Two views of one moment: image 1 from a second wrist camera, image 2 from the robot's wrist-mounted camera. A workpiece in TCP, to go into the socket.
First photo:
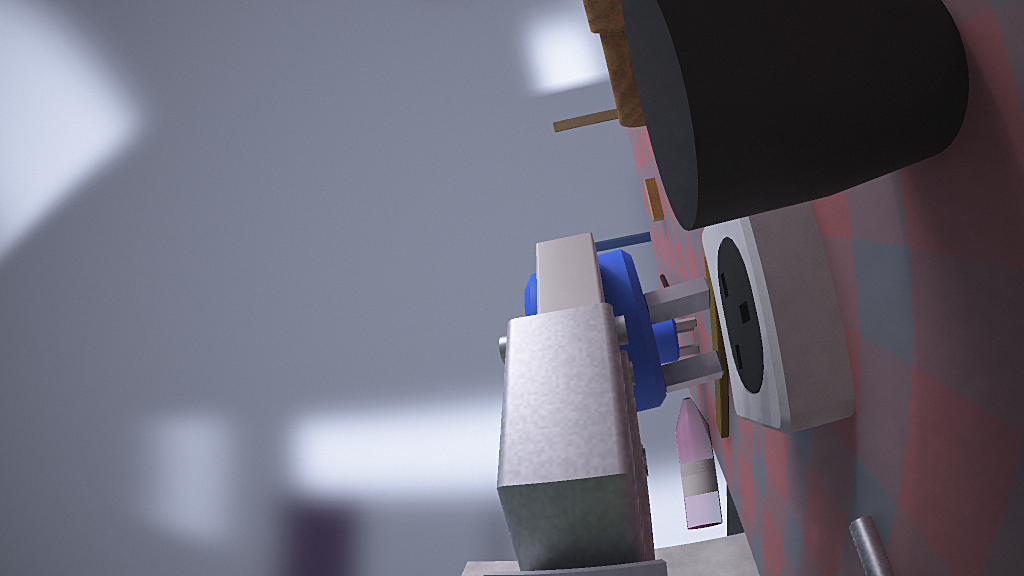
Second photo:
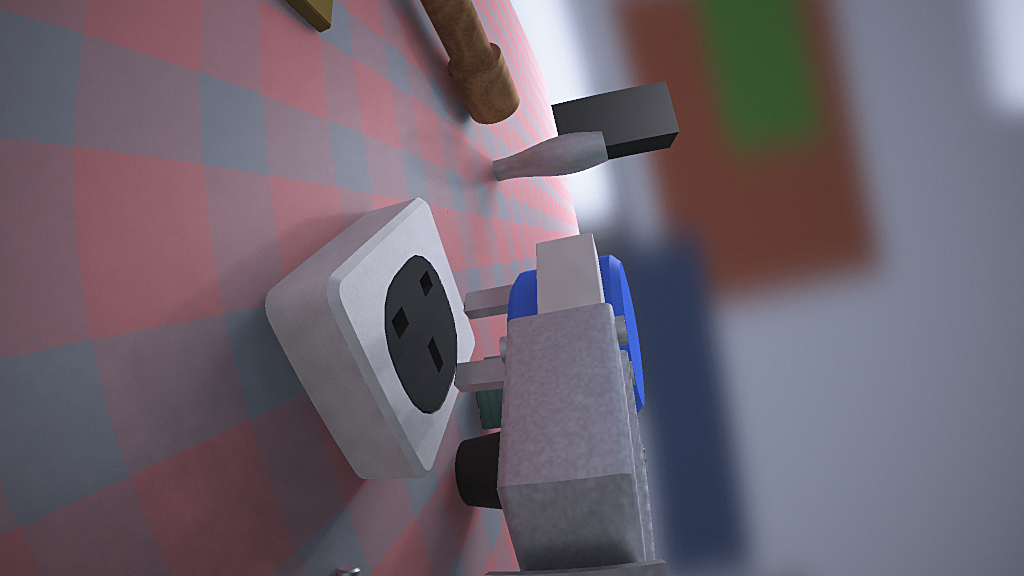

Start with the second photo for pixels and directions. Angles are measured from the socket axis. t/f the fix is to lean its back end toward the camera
false
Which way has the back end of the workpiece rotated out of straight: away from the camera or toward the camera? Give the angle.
Toward the camera, 5°
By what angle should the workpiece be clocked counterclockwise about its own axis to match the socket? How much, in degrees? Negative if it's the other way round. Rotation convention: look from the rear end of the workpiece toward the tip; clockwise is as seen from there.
-26
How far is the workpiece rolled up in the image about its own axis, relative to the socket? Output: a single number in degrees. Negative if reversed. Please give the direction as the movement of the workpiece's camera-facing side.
-26
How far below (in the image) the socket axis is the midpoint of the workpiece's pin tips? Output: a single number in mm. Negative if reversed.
9.1
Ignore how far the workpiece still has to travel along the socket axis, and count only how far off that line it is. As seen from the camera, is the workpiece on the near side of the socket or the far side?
far
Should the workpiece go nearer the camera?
Yes
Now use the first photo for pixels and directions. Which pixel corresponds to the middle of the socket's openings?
(738, 316)
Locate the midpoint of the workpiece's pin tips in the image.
(708, 309)
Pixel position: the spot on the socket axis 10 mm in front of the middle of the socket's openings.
(705, 323)
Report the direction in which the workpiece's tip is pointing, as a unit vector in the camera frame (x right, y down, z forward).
[0.94, -0.26, -0.23]
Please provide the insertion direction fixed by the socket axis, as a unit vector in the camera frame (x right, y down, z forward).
[0.96, -0.19, -0.23]
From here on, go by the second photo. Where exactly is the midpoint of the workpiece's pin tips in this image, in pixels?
(476, 357)
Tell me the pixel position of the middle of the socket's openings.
(426, 332)
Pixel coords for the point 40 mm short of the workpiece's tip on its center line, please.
(621, 336)
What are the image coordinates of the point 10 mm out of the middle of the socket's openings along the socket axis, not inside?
(460, 326)
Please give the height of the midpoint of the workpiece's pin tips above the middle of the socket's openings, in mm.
10.4 mm
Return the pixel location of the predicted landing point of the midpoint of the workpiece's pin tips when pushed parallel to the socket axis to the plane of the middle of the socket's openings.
(442, 362)
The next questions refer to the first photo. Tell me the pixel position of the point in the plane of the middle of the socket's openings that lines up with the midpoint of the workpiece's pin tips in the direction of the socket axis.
(746, 301)
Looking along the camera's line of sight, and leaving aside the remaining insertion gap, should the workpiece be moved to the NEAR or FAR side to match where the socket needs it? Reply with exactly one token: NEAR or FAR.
FAR
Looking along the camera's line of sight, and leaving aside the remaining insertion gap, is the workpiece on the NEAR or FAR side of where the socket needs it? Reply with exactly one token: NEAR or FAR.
NEAR
